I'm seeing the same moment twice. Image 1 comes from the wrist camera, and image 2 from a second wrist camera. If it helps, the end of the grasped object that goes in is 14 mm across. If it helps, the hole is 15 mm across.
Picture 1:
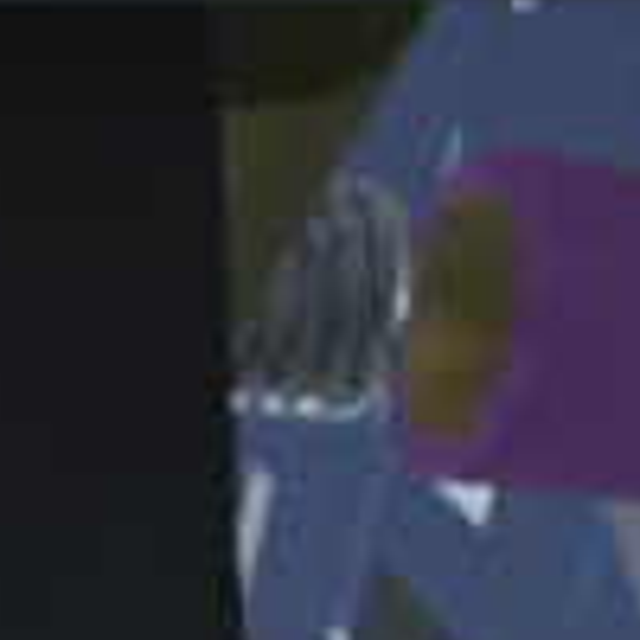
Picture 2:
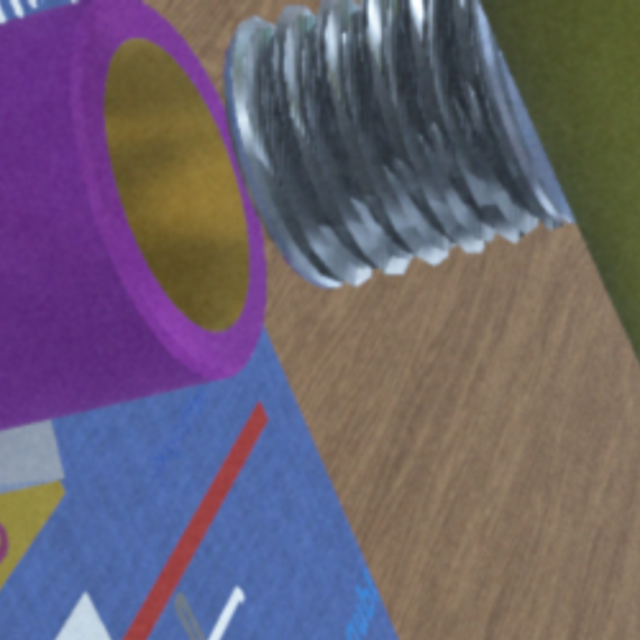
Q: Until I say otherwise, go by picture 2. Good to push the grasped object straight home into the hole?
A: Yes. It's lined up and straight, so push it straight in.
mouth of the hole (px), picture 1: (454, 317)
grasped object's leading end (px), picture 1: (367, 305)
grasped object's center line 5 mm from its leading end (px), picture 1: (289, 296)
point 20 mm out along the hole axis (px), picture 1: (139, 277)
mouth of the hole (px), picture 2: (181, 186)
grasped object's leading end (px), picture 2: (284, 159)
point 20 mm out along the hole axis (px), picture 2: (551, 91)
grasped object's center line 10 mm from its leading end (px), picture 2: (468, 106)
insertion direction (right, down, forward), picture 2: [-0.96, 0.18, 0.21]
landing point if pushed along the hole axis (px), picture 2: (180, 186)
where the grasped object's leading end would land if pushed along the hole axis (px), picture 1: (455, 316)
